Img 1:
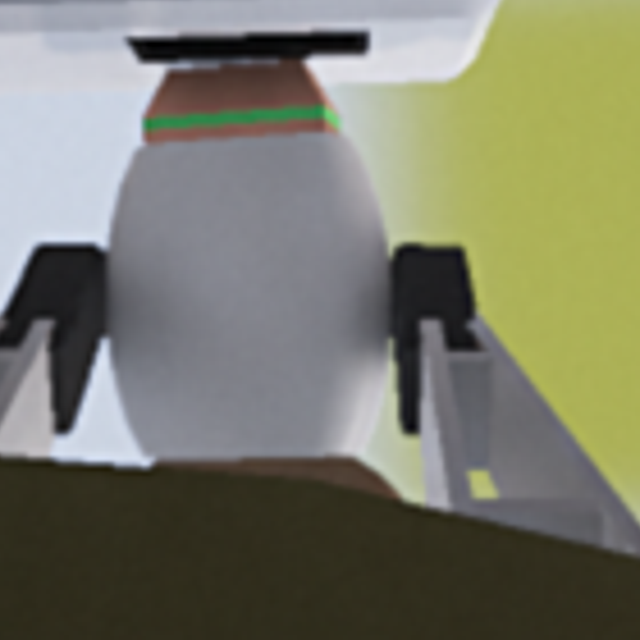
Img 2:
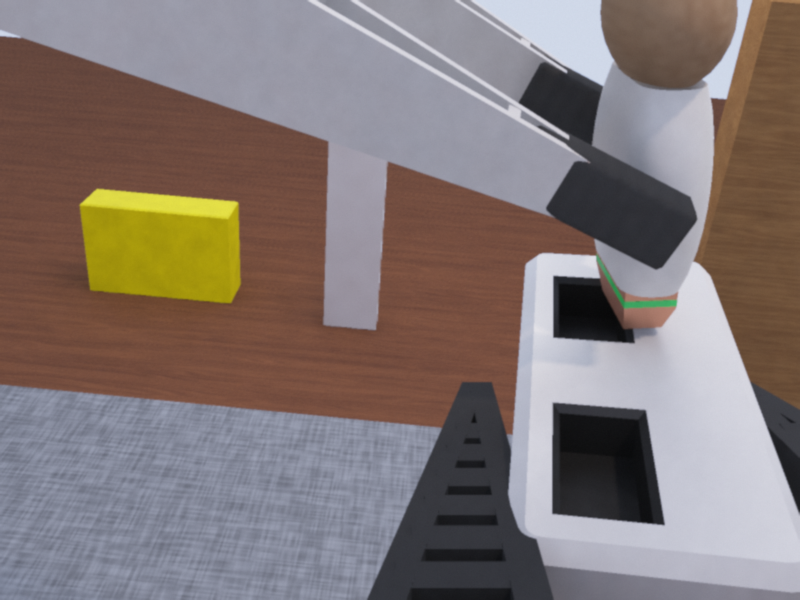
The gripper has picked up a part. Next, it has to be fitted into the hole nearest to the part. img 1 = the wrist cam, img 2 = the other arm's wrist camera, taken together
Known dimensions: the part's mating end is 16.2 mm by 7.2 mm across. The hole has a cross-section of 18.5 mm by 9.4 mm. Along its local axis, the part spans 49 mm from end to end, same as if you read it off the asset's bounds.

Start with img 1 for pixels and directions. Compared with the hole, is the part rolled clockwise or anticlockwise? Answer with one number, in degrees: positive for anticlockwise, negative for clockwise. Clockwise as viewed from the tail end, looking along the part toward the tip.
11
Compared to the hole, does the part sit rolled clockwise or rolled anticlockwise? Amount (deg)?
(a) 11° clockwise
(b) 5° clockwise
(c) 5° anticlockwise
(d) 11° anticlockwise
d
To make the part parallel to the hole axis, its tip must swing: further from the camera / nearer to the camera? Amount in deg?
1° nearer
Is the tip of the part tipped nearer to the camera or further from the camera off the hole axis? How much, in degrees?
1° further
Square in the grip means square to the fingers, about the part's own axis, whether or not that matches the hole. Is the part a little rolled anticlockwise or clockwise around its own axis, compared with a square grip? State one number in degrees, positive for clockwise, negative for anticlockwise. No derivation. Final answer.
-11
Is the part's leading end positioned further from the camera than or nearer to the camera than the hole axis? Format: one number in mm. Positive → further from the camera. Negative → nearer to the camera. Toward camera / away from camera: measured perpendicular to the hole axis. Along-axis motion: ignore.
5.7
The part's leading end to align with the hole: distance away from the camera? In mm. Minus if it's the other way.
-5.7
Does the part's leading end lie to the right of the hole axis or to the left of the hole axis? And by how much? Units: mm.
0.9 mm left
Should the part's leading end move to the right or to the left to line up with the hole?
Right
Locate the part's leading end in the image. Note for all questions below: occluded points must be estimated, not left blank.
(240, 70)
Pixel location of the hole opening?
(250, 47)
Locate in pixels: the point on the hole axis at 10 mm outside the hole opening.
(254, 163)
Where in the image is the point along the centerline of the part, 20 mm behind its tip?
(247, 294)
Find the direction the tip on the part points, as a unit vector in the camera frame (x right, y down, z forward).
[-0.03, -1.00, 0.07]
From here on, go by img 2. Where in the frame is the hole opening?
(591, 306)
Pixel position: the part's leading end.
(630, 308)
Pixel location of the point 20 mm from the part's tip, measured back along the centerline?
(645, 178)
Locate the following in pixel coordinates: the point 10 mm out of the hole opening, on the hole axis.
(597, 245)
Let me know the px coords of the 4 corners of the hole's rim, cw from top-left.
(558, 278), (619, 281), (628, 339), (559, 335)
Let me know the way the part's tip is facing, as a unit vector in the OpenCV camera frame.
[0.03, 0.89, 0.46]
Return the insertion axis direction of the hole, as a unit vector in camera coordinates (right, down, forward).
[0.01, 0.89, 0.47]
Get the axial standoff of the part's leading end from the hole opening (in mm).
0.8
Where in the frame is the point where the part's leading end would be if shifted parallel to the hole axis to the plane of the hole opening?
(630, 313)
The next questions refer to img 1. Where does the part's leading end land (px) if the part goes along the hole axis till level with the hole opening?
(240, 60)
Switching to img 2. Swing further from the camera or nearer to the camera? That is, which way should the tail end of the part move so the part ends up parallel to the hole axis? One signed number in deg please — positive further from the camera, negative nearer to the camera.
0
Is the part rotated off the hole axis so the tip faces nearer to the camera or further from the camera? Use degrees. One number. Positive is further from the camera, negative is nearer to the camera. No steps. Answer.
0
